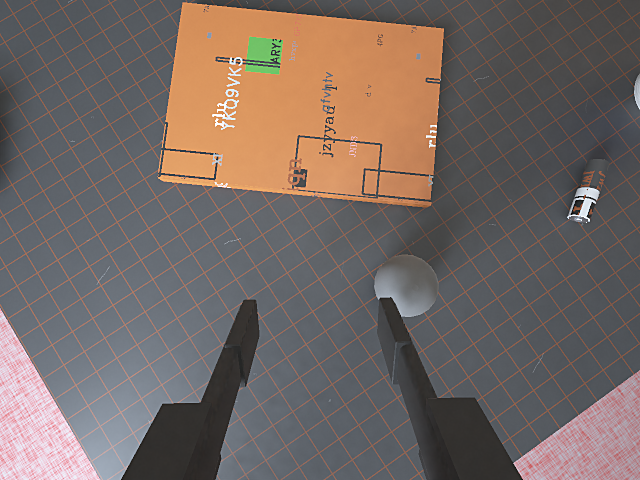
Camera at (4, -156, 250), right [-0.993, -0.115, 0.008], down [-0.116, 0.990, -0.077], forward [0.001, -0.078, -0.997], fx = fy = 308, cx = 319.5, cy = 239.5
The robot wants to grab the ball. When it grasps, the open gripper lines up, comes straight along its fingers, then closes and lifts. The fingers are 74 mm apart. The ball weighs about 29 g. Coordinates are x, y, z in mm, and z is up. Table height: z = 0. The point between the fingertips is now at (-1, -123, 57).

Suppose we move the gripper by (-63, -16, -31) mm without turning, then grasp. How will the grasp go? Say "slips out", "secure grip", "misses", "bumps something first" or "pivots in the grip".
secure grip

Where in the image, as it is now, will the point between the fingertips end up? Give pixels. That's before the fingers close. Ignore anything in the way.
(406, 297)

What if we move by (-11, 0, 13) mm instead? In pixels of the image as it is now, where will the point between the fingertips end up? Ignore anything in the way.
(337, 323)
